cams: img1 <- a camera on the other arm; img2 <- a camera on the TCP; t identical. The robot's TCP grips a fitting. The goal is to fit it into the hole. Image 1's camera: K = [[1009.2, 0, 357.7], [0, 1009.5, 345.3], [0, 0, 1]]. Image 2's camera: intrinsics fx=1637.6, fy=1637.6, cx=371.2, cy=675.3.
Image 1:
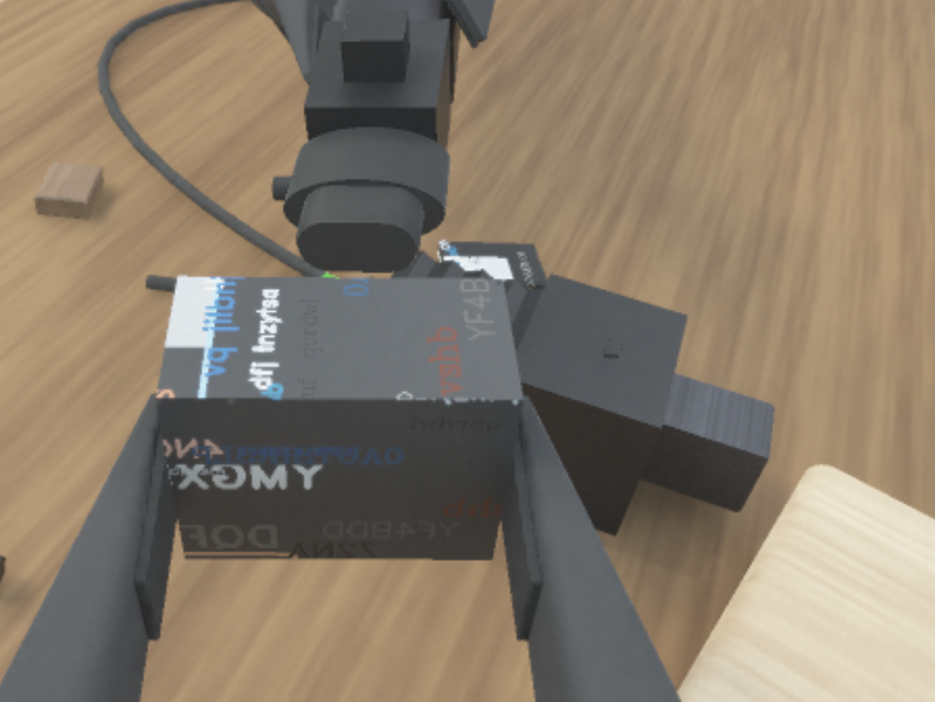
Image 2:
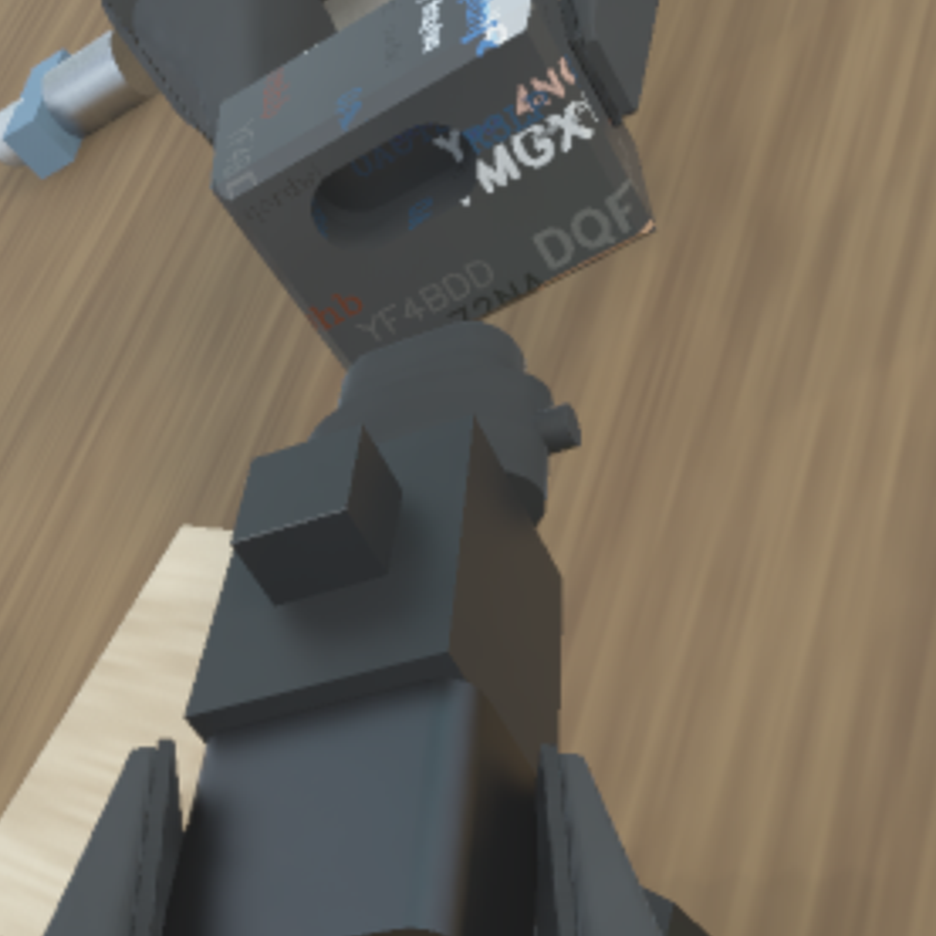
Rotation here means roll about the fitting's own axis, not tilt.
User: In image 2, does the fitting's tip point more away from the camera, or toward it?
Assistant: Away
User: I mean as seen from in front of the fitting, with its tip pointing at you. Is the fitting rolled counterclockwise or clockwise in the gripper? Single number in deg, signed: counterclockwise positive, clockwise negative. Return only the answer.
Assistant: -27
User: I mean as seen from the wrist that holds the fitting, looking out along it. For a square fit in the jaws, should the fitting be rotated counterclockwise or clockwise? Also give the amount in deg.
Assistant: Clockwise, 27°
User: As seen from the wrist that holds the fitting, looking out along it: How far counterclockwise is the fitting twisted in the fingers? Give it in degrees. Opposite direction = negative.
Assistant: +27
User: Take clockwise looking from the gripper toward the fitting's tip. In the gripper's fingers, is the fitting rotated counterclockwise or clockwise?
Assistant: Counterclockwise
